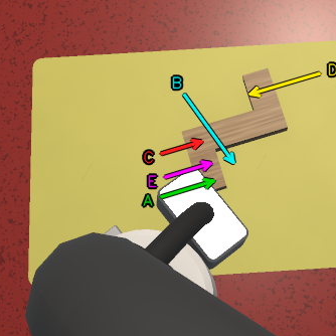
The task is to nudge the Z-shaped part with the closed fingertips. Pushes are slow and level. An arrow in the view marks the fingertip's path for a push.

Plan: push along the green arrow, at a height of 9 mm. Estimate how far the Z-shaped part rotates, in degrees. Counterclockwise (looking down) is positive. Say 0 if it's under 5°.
10
